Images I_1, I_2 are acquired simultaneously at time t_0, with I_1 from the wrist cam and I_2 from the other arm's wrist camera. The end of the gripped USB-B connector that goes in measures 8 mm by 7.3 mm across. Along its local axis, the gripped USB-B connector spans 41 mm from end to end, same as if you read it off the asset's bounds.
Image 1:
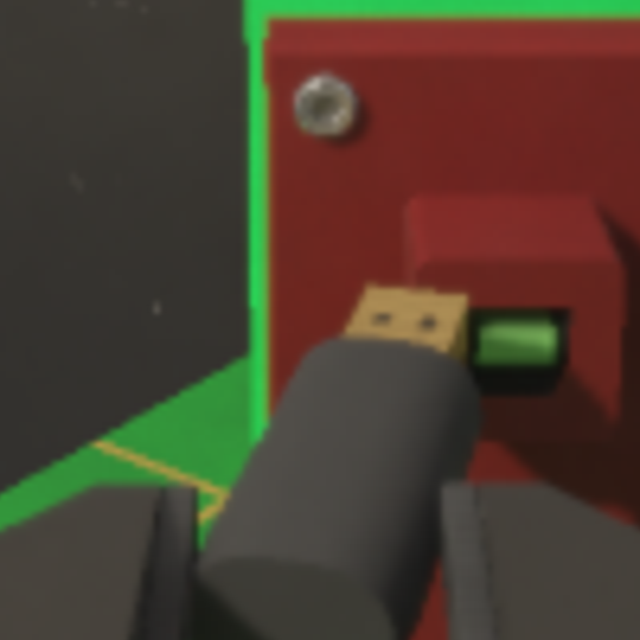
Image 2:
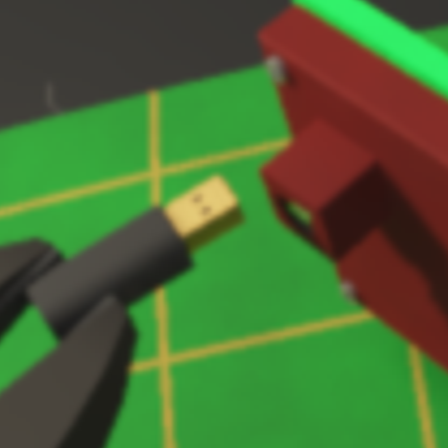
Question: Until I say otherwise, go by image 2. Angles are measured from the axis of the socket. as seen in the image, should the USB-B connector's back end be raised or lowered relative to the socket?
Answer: it should be lowered.

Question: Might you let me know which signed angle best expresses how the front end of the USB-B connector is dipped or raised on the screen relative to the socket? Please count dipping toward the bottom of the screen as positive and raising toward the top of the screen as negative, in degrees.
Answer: +10°

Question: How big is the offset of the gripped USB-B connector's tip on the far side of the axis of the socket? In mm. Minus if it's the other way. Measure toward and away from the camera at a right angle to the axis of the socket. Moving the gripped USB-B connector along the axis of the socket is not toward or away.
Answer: 1.4

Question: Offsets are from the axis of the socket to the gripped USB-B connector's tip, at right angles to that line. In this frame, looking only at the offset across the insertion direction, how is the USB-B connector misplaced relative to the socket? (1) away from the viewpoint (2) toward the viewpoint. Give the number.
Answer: 1

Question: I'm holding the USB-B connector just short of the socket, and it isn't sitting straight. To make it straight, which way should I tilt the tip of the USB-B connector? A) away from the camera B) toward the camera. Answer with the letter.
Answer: A

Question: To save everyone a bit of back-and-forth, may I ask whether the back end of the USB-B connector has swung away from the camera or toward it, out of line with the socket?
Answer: Away

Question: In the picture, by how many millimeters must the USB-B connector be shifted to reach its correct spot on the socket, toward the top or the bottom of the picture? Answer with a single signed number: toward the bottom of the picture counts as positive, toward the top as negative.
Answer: +10.0 mm

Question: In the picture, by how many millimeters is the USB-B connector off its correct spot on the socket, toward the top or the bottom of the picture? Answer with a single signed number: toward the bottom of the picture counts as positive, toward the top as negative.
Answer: -10.0 mm
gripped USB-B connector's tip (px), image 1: [418, 331]
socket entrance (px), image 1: [517, 352]
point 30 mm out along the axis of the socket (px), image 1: [563, 547]
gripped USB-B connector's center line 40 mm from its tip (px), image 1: [290, 628]
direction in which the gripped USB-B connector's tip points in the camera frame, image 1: [0.24, -0.30, 0.92]
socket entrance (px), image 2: [297, 217]
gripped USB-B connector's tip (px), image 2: [234, 200]
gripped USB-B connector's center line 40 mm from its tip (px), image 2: [46, 316]
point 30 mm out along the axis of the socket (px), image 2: [176, 324]
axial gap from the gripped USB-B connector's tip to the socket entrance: 6.6 mm
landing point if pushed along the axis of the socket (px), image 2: [260, 177]
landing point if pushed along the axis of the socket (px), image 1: [414, 297]

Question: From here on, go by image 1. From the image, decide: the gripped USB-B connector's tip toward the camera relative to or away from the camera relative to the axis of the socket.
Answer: toward

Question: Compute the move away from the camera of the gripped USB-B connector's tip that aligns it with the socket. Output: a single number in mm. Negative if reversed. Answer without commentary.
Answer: 6.6
